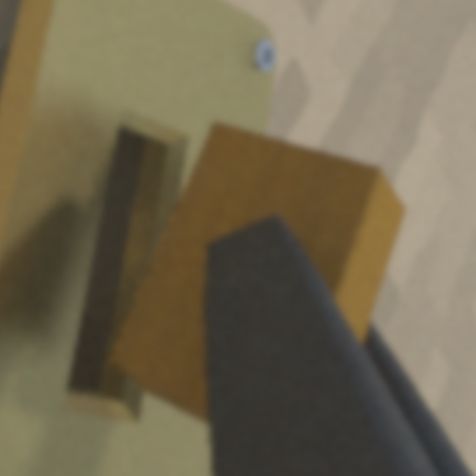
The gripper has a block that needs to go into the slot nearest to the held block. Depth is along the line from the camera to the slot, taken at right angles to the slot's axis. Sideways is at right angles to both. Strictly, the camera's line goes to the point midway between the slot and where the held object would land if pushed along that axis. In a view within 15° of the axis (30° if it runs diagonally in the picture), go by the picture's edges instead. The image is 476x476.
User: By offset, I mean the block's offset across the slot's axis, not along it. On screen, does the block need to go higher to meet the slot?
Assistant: No

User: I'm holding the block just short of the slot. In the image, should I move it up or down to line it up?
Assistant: down

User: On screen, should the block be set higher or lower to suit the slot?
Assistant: lower

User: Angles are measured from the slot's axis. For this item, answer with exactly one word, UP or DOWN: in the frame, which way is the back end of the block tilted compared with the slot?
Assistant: DOWN

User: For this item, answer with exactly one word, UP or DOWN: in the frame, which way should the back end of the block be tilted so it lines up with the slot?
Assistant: UP

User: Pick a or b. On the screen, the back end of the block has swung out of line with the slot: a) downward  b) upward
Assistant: a

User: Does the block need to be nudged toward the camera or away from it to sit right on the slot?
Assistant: Away from it

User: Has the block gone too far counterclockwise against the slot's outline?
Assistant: No

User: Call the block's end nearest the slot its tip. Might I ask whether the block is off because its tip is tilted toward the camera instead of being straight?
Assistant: Yes

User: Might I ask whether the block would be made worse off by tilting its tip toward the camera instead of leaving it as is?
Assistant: Yes

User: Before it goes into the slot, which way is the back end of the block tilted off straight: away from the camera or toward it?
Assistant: The back end is tilted 6° away from the camera.
